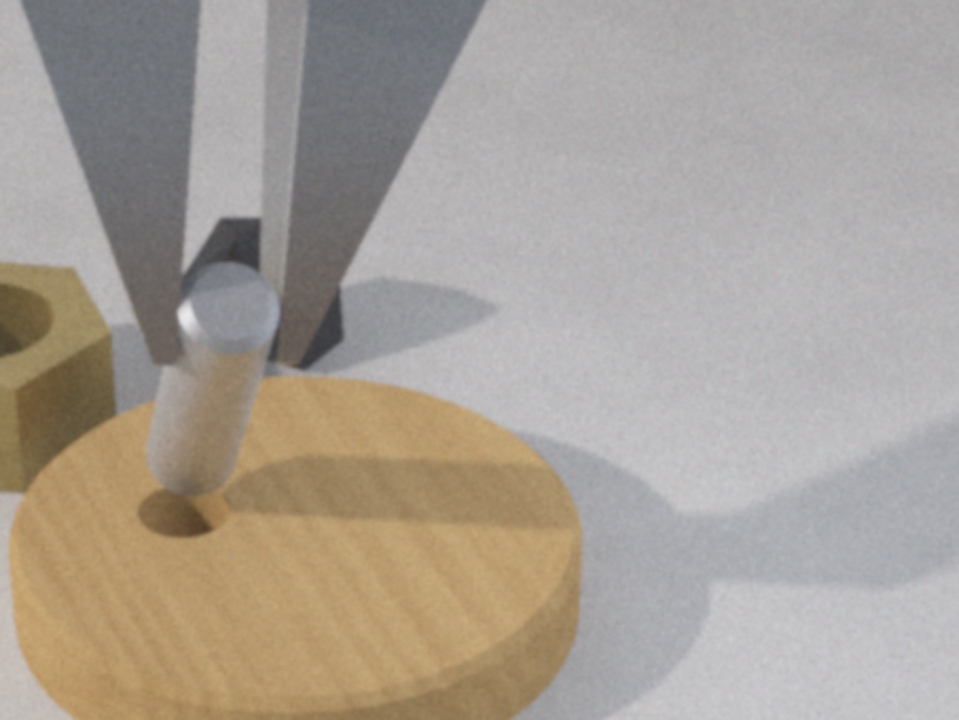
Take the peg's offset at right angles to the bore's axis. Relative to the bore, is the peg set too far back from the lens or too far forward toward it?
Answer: Too far back from the lens, 4.0 mm.

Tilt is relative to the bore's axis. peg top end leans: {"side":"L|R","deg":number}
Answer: {"side":"R","deg":7}

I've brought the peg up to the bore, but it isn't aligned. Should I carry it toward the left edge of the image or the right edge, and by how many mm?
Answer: The left edge, 1.2 mm

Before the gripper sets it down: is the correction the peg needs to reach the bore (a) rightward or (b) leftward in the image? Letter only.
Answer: b

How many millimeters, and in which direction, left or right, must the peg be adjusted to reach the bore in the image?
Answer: 1.2 mm, left

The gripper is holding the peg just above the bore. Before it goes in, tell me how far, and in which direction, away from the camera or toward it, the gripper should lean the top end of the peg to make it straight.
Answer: 33 degrees, away from the camera
